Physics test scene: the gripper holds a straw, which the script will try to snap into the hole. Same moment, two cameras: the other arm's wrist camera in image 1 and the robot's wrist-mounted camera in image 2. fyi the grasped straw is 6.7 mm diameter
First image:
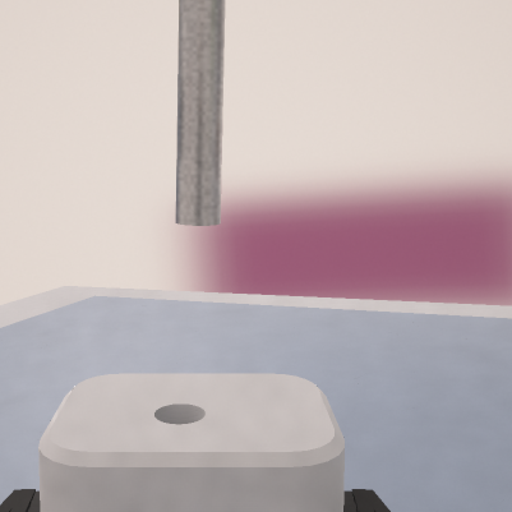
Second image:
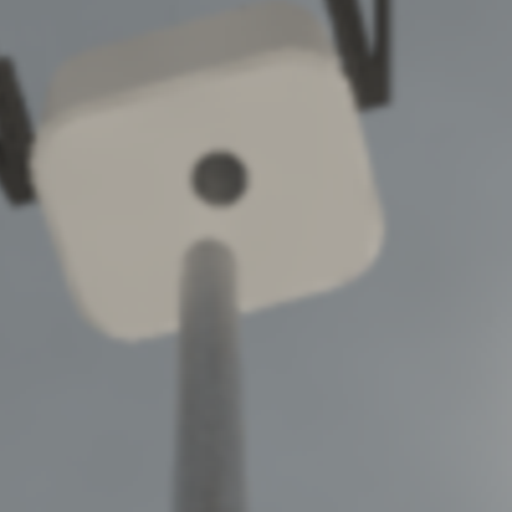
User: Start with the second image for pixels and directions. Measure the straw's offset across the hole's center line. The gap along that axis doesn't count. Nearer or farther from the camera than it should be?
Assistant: farther

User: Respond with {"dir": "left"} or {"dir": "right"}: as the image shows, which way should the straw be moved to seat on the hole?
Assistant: {"dir": "right"}
